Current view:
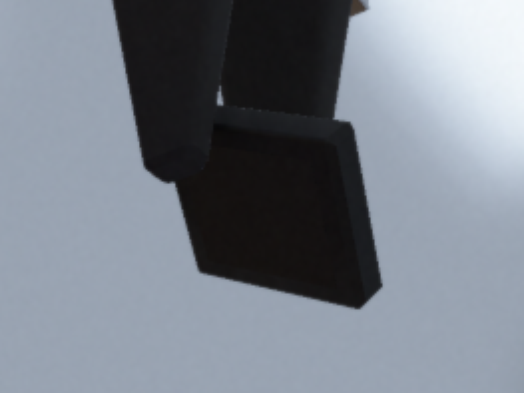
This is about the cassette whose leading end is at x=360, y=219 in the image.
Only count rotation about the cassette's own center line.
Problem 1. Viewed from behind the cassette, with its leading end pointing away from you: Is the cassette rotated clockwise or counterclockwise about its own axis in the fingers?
Counterclockwise
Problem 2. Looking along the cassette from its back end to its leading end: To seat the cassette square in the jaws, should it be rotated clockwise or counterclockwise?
Clockwise
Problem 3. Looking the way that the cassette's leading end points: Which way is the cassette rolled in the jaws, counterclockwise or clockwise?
Counterclockwise
